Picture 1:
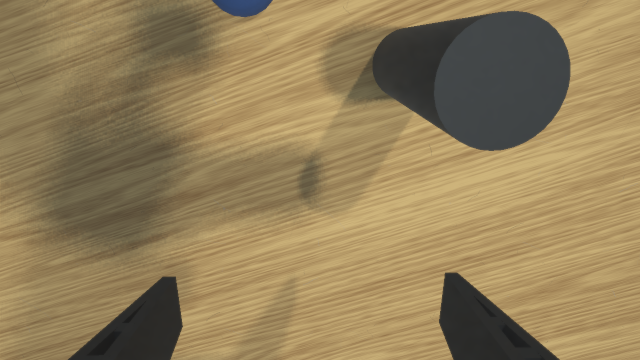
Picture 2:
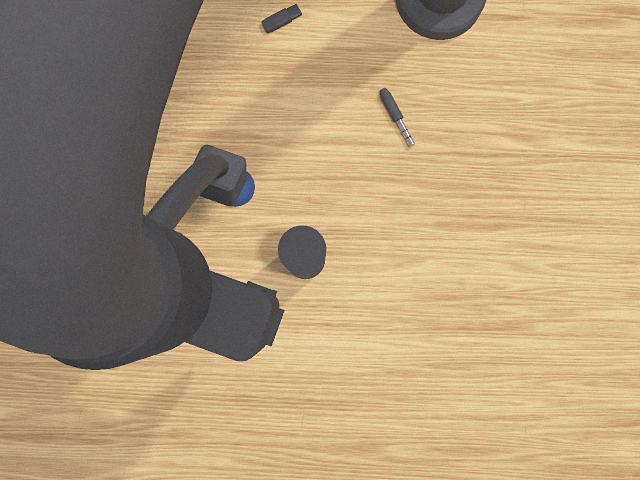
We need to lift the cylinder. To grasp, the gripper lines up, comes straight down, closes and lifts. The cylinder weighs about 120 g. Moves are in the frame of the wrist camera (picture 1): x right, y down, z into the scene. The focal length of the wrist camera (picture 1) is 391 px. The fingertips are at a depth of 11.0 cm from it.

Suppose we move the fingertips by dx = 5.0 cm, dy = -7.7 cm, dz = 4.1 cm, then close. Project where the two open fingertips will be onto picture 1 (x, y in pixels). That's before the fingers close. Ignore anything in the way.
(346, 68) and (536, 67)

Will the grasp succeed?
Yes.

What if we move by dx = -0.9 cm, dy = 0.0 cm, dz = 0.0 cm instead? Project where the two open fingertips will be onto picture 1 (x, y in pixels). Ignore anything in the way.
(146, 302) and (408, 298)

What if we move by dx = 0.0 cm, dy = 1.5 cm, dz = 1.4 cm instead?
(194, 335) and (428, 331)

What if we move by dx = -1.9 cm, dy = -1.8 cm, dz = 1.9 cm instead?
(143, 229) and (368, 226)

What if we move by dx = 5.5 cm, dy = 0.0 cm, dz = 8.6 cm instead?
(350, 248) and (496, 246)

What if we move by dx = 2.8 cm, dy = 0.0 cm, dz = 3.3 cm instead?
(288, 273) and (489, 271)

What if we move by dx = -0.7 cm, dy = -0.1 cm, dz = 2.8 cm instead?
(188, 275) and (398, 272)
